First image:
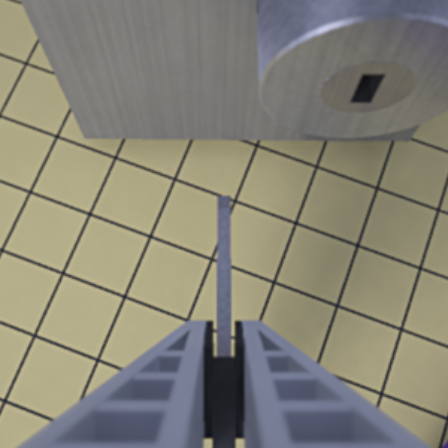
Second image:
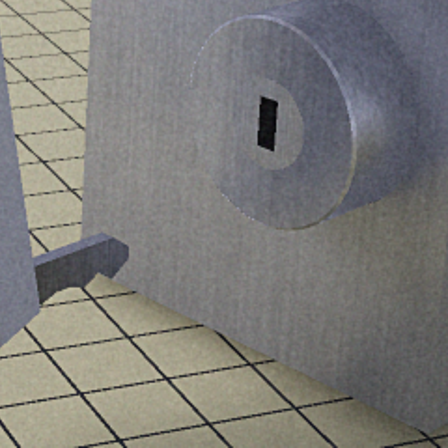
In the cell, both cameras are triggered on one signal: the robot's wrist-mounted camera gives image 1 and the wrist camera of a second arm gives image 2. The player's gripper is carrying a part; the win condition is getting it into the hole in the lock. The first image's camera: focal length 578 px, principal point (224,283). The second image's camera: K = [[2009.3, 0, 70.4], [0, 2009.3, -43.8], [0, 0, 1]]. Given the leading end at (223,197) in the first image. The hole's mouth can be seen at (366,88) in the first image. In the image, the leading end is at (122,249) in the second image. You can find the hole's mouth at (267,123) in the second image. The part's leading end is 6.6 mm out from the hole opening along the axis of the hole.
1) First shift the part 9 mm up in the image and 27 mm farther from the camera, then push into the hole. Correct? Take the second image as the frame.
Not yet. That move goes the wrong way. Move the part 9 mm up in the image and 27 mm closer to the camera. Then guide it straight in.
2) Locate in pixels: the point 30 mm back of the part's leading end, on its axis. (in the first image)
(223,381)
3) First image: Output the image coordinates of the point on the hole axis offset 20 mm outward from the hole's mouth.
(375,235)
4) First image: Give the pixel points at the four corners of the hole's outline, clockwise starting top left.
(362,73), (385,73), (371,102), (349,102)
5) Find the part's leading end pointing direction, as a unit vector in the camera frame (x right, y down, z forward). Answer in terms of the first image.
[0.00, -0.98, 0.22]
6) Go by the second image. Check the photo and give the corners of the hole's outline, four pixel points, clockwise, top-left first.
(260,95), (278,101), (274,151), (257,145)
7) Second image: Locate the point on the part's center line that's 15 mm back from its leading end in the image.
(41,280)
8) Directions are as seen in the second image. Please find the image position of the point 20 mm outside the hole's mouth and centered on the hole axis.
(159,160)
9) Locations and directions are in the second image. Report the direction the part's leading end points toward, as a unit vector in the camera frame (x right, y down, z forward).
[0.73, -0.17, 0.67]
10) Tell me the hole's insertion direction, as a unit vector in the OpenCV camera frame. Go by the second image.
[0.73, -0.17, 0.67]
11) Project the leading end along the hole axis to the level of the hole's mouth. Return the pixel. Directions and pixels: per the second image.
(156,237)
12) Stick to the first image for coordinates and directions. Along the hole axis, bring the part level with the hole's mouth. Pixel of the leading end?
(223,161)
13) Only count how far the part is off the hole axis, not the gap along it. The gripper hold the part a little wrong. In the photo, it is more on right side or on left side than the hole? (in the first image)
Left side
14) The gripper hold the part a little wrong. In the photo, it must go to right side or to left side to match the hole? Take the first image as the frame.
Right side
